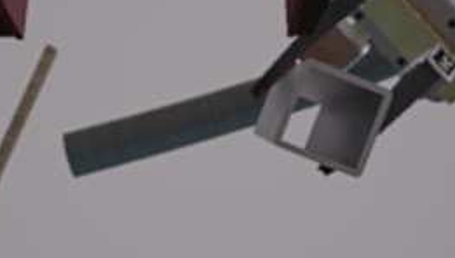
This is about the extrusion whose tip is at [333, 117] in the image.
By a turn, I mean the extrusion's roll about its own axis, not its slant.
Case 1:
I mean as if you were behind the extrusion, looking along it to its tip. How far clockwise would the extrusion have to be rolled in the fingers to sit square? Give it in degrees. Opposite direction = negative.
-27
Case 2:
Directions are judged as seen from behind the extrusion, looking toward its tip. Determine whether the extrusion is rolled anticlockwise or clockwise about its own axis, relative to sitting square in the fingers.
Clockwise
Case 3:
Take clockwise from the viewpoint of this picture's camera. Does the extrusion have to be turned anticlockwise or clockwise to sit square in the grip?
Clockwise
